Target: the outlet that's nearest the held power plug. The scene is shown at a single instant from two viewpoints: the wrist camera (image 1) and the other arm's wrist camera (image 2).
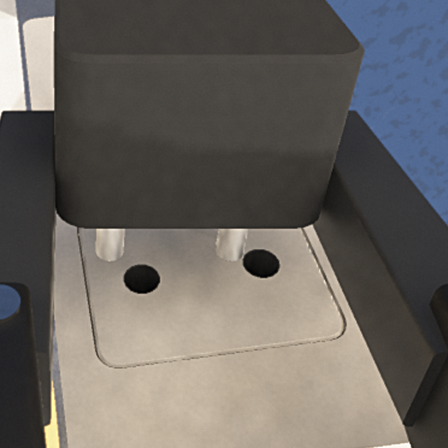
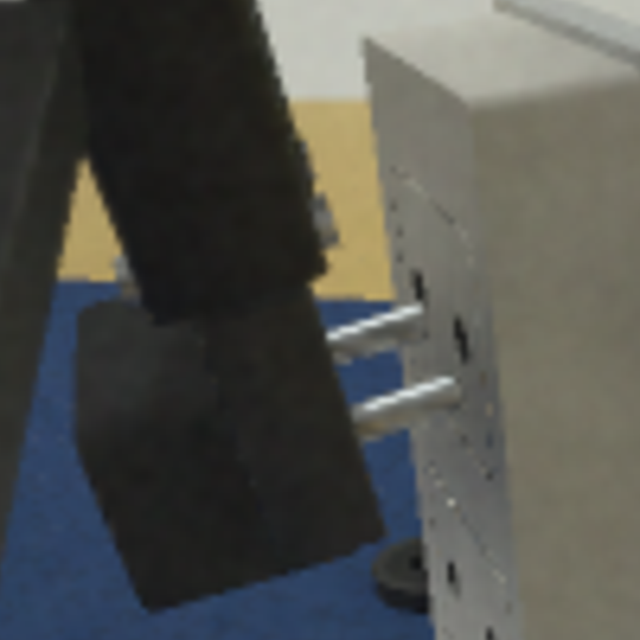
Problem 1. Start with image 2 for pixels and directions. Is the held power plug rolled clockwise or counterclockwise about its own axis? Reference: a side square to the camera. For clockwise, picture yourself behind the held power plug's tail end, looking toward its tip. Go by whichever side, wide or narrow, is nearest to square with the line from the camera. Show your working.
Across its tip, its midline runs from [439, 338] to [447, 368]
Square to the camera, that would run from [437, 336] to [448, 370]
So it's rolled about 29° clockwise
So: clockwise
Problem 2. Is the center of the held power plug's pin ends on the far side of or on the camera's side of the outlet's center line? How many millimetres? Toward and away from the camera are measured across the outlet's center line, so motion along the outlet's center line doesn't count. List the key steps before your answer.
Image 2: tip at [443, 353], outlet at [439, 313]
Image 1: tip at [169, 253], outlet at [201, 271]
Let g be the gap along the axis, d the offset away from image 2's camera, and s the offset downward in image 2
s ≈ 4.7 mm
In image 2 it looks 0.5 mm out along the axis: 0.98 g + 0.21 d = 0.5
In image 1 it looks -5.3 mm across the axis (right is positive): 0.76 d - 0.65 s = -5.3
Solving: g = 1.1 mm, d = -3.0 mm
So: 3.0 mm to the camera's side
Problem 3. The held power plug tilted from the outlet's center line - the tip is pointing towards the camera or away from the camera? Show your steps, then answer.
If it were straight, the held power plug would be seen about 78° from end-on
It's seen about 86° from end-on
Its tail end leans 86 - 78 = 8° away from the camera, so its tip points towards the camera
So: towards
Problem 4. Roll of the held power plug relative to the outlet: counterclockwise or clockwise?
clockwise
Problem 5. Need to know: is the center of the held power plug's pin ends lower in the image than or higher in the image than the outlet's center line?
lower
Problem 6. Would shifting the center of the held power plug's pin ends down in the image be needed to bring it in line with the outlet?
no
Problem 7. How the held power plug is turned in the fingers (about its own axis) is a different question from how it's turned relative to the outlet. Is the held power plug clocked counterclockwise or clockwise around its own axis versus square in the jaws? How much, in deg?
0°
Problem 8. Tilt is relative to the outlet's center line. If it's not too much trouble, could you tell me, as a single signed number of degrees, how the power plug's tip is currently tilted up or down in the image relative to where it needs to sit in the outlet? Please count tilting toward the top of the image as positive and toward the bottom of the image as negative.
+6°
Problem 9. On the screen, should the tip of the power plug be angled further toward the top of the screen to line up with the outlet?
No
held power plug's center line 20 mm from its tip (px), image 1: [181, 149]
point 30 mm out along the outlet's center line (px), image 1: [216, 127]
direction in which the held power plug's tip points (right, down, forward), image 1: [0.00, 0.81, 0.58]
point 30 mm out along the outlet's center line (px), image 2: [190, 361]
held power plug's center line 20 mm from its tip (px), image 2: [279, 405]
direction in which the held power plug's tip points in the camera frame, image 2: [0.95, -0.29, 0.03]
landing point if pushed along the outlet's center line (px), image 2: [452, 351]
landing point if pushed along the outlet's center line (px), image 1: [168, 258]
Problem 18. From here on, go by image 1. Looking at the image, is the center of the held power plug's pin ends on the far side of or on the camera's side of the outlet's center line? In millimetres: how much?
1.9 mm to the far side
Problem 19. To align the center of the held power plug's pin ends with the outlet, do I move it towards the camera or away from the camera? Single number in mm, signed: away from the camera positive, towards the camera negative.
-1.9
